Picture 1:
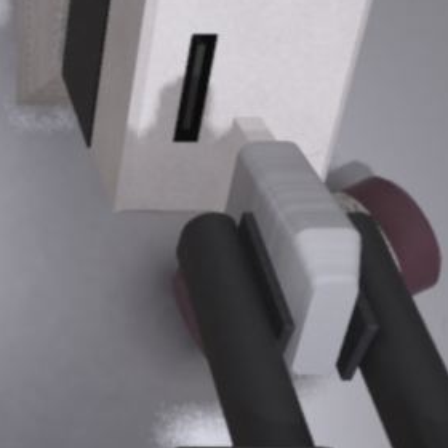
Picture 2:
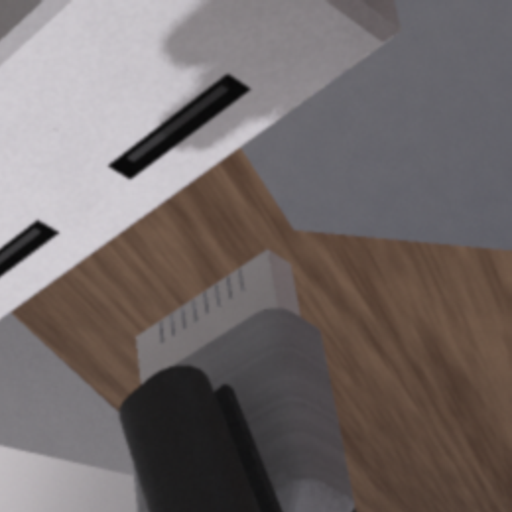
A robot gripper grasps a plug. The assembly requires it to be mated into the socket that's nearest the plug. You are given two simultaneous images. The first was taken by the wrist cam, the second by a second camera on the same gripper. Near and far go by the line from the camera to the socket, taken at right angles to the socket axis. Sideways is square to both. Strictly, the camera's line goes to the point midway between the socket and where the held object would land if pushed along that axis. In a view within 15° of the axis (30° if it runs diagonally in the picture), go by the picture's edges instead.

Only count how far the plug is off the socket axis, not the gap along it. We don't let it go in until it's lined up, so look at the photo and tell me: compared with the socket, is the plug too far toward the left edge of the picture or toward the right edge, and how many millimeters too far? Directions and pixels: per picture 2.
Toward the right edge, 1.3 mm
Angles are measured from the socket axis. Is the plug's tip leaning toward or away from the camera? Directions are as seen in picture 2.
It's leaning away from the camera.
